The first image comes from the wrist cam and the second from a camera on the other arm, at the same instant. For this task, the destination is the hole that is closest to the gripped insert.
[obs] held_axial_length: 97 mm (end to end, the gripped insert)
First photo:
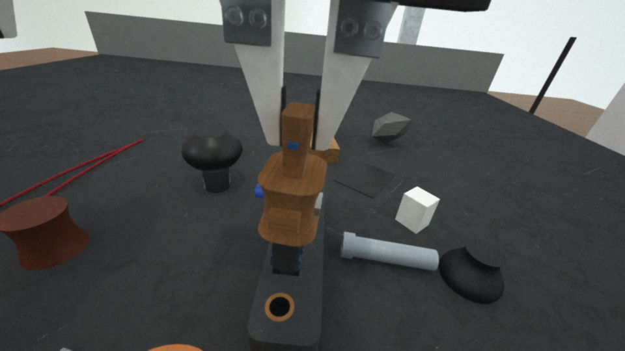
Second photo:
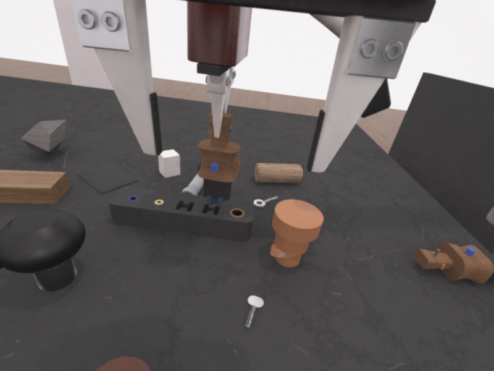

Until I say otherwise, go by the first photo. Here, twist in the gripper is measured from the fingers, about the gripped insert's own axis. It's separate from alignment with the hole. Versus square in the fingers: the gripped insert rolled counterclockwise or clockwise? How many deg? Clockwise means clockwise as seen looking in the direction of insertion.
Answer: 5 degrees clockwise

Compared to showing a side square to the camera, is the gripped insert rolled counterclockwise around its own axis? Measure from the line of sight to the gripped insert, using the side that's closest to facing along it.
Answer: No

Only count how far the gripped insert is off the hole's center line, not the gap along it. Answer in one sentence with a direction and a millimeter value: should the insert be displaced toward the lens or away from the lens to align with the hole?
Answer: It should be displaced 5.6 mm away from the lens.

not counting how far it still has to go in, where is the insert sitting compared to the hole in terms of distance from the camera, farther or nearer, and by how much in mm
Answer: nearer, 5.6 mm

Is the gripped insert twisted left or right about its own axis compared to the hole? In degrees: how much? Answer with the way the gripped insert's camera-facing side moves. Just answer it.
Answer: 5 degrees left

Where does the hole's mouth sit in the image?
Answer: (287, 263)

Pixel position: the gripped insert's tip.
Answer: (287, 260)

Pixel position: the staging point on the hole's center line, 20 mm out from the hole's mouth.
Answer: (288, 242)

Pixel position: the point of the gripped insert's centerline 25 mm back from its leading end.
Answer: (289, 231)

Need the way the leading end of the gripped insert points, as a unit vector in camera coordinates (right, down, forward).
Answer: [-0.11, 0.84, 0.52]

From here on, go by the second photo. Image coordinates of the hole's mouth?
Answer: (211, 209)

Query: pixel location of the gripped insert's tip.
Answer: (216, 202)

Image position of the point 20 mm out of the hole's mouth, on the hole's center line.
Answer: (211, 194)

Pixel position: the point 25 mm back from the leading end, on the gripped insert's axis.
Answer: (217, 182)

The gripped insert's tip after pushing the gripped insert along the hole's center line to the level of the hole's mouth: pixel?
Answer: (216, 209)

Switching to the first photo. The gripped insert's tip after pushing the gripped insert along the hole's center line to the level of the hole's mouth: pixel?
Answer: (286, 270)
